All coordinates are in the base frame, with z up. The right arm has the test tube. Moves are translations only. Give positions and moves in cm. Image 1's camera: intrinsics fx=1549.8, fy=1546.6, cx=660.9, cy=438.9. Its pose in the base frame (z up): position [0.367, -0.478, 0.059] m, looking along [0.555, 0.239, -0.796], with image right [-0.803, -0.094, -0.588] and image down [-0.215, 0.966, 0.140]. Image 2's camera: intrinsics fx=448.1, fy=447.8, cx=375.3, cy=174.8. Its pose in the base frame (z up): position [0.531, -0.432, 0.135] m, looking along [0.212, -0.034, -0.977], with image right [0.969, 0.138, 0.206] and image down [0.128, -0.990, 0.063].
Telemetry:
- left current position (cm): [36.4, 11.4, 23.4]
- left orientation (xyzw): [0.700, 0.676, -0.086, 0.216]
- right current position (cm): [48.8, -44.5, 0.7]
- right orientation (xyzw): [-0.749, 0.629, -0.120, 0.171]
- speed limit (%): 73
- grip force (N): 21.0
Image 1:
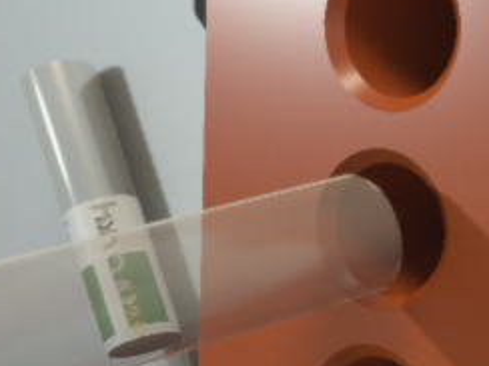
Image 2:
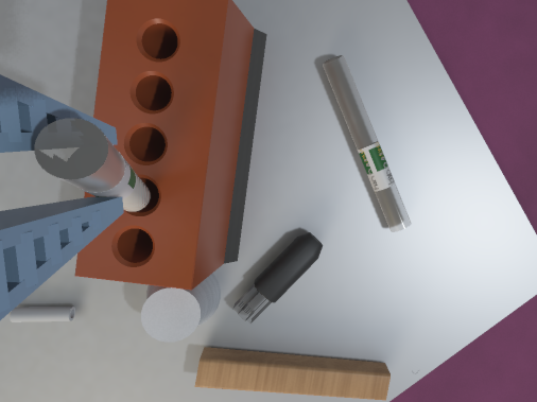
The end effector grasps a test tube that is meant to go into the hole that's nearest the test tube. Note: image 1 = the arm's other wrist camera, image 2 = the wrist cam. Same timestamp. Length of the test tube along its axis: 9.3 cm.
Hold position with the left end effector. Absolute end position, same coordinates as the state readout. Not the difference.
[36.4, 11.4, 23.4]
